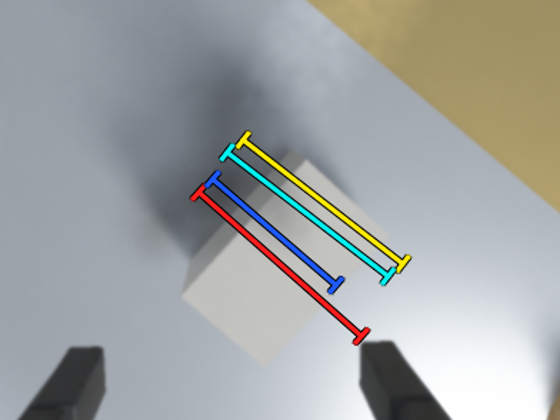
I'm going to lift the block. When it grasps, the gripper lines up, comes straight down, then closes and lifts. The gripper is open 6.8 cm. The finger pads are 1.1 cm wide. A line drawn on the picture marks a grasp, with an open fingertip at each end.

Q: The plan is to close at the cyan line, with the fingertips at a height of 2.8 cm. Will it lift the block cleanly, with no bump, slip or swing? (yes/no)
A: yes
